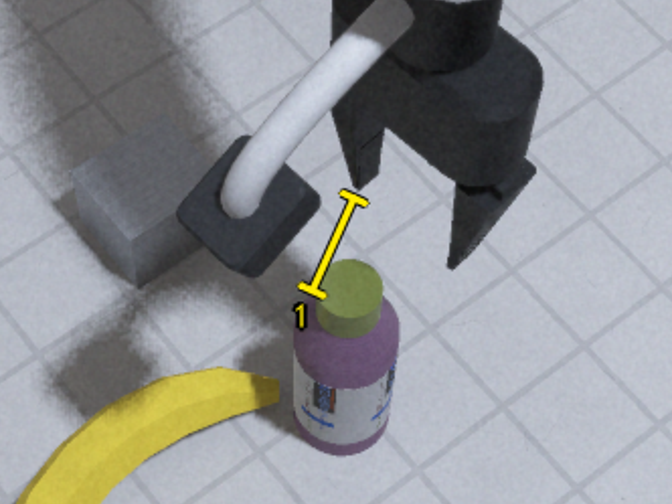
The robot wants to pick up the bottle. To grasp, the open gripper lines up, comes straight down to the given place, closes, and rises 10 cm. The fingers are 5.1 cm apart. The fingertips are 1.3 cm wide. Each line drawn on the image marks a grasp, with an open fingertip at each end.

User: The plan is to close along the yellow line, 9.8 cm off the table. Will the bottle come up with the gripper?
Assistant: No
